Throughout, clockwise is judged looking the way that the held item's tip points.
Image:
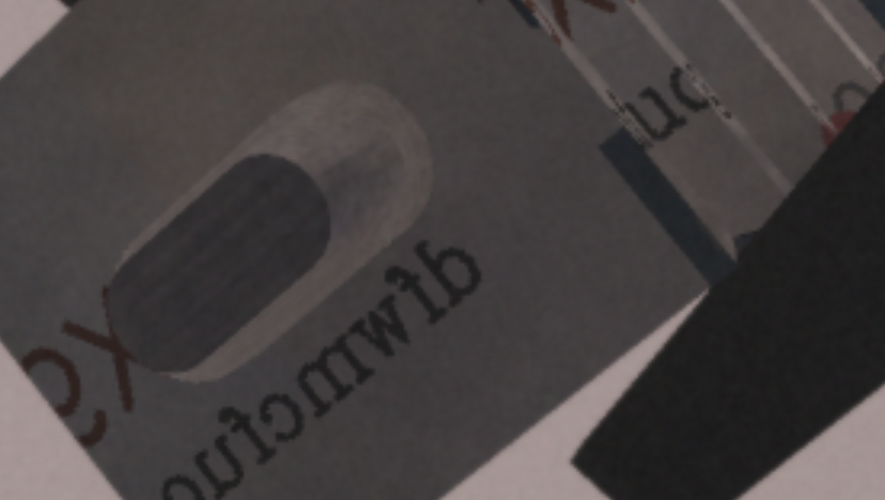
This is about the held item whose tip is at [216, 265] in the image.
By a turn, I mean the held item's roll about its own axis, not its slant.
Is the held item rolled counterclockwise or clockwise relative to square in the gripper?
Counterclockwise

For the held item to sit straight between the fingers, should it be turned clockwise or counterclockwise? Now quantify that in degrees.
Clockwise, 11 deg
